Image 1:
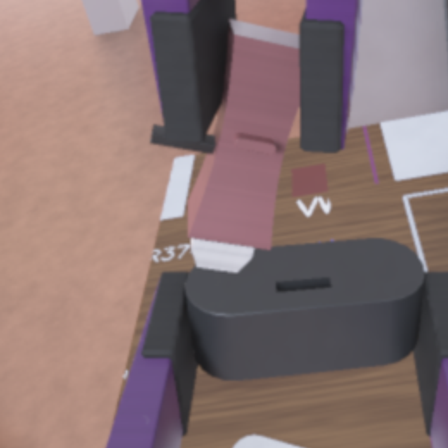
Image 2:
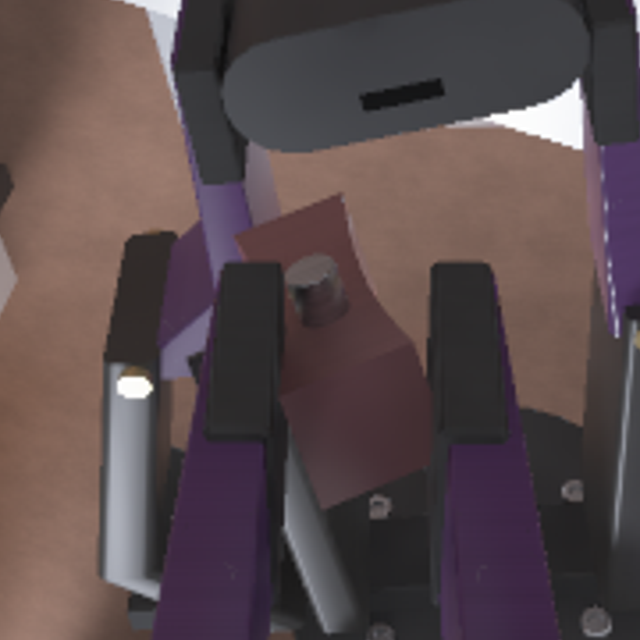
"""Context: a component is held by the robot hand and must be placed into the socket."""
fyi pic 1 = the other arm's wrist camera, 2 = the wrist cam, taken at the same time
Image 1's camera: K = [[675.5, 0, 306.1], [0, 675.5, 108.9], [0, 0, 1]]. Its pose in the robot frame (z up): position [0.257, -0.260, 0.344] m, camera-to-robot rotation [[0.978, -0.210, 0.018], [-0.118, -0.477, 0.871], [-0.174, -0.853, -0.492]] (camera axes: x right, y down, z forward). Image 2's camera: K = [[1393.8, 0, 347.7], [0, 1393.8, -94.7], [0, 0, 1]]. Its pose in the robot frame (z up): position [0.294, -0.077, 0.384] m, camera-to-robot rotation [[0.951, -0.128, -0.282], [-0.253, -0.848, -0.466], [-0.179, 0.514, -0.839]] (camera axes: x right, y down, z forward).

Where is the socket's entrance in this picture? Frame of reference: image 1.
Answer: [303, 284]
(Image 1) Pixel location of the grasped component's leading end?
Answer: [217, 267]
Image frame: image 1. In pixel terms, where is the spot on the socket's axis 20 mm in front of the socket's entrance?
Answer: [302, 191]
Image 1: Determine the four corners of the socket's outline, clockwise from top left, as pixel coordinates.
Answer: [275, 282], [329, 277], [332, 287], [276, 292]
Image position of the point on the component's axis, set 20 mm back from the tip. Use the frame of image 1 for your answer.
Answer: [246, 148]
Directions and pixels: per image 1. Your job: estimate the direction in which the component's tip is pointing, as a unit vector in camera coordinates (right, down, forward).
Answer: [-0.25, 0.94, 0.25]
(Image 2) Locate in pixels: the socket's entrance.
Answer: [402, 95]
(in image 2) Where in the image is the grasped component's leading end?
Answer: [293, 230]
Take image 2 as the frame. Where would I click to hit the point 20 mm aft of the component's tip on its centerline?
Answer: [328, 322]
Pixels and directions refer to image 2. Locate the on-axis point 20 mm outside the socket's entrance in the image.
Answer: [405, 213]
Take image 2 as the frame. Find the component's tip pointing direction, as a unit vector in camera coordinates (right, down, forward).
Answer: [-0.21, -0.23, 0.95]
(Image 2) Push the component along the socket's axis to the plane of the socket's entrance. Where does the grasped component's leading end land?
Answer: [298, 163]
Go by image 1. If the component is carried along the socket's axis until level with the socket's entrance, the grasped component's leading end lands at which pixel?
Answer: [222, 321]
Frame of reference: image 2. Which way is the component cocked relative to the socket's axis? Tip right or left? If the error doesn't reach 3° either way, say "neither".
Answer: Left
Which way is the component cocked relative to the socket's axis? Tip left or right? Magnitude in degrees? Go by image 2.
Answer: 12.4° left
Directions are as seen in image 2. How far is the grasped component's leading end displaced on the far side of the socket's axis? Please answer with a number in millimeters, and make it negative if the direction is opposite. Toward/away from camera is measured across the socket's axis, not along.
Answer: 10.3
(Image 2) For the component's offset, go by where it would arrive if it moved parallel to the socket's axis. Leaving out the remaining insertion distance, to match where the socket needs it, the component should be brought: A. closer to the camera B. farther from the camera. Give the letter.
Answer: A
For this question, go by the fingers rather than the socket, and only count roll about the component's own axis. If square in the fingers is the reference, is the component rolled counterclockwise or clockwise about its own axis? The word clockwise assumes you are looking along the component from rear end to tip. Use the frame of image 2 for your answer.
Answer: Counterclockwise
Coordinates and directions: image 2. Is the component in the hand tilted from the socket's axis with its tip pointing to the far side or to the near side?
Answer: Far side
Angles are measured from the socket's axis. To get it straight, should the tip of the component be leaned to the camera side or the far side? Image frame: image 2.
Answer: Lean it 16.0° to the camera side.
